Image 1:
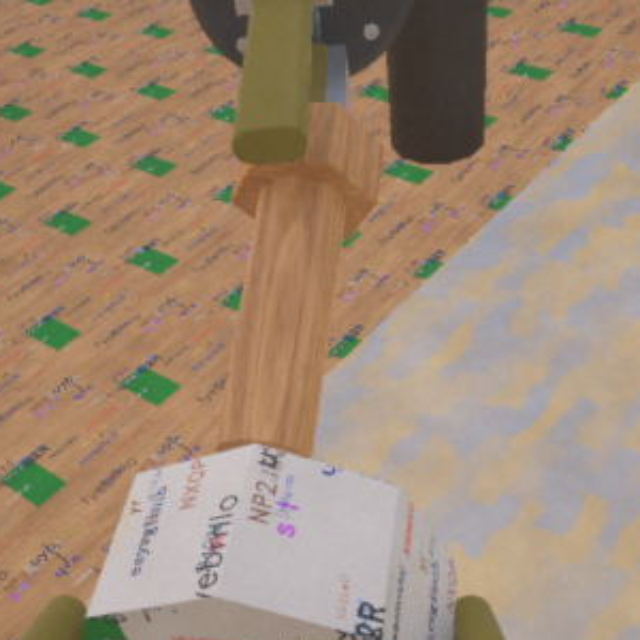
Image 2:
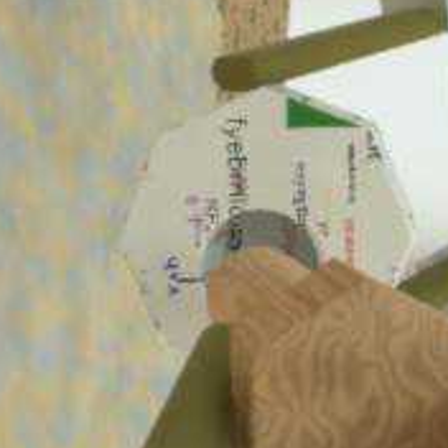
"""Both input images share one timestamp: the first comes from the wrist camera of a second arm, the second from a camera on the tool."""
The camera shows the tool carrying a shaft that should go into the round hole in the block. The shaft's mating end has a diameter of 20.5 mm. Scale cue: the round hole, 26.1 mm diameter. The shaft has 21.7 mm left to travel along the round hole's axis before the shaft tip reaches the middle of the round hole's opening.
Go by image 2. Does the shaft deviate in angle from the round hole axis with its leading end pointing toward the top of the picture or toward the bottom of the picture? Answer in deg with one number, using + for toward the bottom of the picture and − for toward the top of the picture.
+1
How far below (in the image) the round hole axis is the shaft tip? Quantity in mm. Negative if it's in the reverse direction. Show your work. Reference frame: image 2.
Leading end at (256, 296), round hole at (259, 268)
Gap along the axis ≈ 21.7 mm
Pushed straight in, it lands at (271, 275)
Its miss has a component of 6.6 px toward the bottom of the picture
Scale that way ≈ 4.48 px/mm
Offset = 6.6 / 4.48 = 1.5 mm
Final answer: +1.5
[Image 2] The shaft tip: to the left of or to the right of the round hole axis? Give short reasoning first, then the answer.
Leading end at (256, 296), round hole at (259, 268)
Gap along the axis ≈ 21.7 mm
Pushed straight in, it lands at (271, 275)
Its miss has a component of 12.2 px right
Scale that way ≈ 4.52 px/mm
Offset = 12.2 / 4.52 = 2.7 mm
Final answer: right
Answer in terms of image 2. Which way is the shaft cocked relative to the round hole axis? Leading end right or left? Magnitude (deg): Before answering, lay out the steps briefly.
Leading end at (256, 296)
50 mm back along its center line: (314, 355)
If it were straight, that would be at (208, 367)
The difference has a component of 104.0 px right
At about 6.39 px/mm, that's 104.0 / 6.39 = 16.3 mm
Its rear end leans asin(16.3 / 50) = 19° that way, so its leading end points left
Final answer: left, 19°
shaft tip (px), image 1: (263, 457)
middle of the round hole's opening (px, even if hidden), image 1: (251, 552)
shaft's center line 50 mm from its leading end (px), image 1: (295, 252)
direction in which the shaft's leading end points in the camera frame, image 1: [-0.12, 0.93, -0.35]
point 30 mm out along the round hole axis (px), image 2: (236, 298)
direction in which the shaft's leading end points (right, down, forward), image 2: [-0.30, -0.04, 0.95]
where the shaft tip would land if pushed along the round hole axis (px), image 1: (242, 544)
